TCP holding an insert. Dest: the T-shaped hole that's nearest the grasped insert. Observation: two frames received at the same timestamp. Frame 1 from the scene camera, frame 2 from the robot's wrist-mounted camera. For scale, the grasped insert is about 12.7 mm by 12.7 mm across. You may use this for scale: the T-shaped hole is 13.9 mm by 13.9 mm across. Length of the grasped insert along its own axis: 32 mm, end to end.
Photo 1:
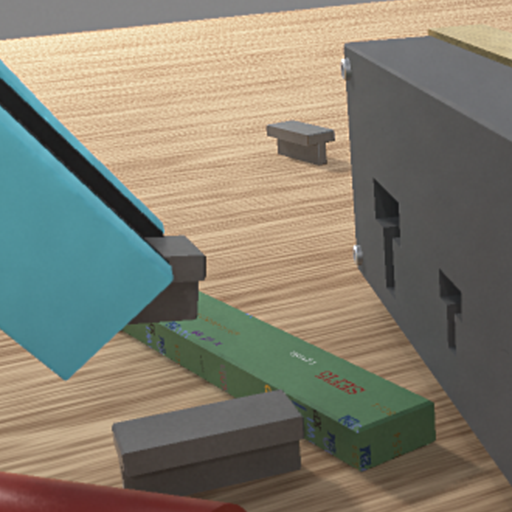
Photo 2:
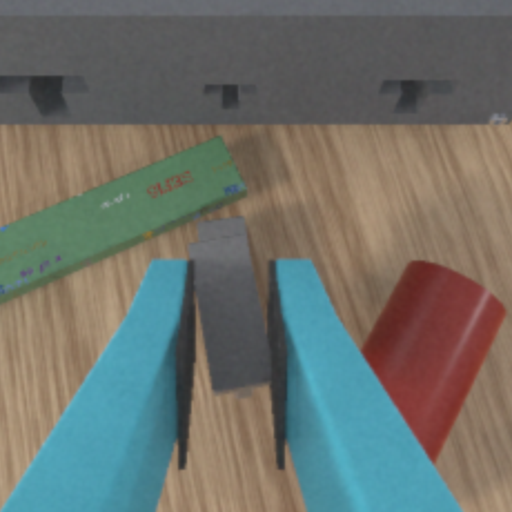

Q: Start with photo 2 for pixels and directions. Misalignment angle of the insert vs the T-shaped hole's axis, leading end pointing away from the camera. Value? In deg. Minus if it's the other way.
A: 8
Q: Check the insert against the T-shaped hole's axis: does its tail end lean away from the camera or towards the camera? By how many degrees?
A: Towards, 8 degrees
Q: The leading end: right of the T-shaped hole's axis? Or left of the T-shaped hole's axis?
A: Left
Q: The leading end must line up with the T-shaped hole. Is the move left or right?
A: Right
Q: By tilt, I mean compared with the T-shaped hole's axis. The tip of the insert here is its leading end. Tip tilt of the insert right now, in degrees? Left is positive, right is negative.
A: +11°
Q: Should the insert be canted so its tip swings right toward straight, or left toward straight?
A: Right
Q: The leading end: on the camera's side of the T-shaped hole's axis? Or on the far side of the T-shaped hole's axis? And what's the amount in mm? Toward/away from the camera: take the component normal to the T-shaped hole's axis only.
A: Camera's side, 11.4 mm
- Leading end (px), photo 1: (196, 280)
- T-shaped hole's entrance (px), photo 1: (450, 316)
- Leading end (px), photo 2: (216, 248)
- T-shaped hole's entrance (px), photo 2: (230, 97)
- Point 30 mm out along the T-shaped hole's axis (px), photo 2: (230, 206)
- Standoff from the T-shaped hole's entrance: 43.7 mm
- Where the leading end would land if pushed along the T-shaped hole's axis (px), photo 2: (218, 76)
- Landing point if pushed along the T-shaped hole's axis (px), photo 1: (444, 250)
